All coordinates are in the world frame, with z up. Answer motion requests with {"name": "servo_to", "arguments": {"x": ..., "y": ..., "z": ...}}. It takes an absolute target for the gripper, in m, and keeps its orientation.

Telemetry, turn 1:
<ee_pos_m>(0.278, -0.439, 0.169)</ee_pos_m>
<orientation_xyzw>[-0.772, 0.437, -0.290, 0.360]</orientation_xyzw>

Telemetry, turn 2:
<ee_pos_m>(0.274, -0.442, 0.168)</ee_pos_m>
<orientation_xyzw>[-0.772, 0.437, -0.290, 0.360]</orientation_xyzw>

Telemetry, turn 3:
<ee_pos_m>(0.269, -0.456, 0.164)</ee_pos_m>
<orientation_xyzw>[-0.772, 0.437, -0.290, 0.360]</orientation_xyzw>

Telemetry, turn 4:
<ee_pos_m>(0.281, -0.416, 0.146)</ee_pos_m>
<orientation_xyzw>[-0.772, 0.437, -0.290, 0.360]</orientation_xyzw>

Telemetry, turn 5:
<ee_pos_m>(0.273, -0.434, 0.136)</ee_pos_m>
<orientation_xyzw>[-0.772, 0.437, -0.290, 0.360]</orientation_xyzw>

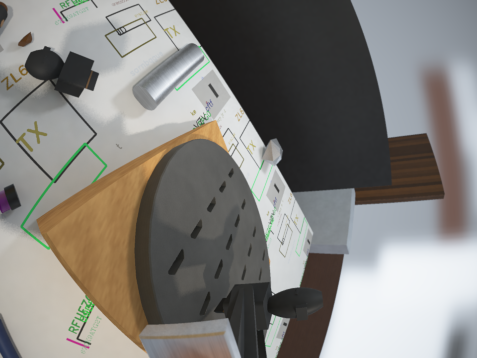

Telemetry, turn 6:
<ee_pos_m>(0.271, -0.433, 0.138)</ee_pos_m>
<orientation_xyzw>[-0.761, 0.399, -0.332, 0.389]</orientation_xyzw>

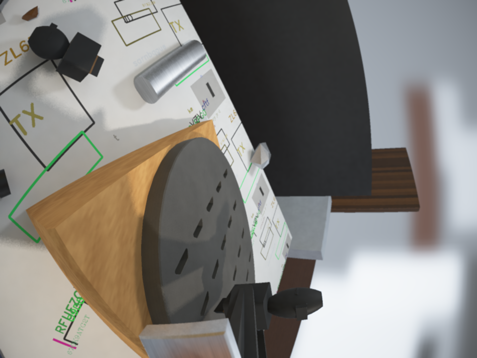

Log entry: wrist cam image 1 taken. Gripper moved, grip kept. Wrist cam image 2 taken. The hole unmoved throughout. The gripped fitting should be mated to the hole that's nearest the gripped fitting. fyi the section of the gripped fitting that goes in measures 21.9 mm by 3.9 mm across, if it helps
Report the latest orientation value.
[-0.761, 0.399, -0.332, 0.389]
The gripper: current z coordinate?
0.138
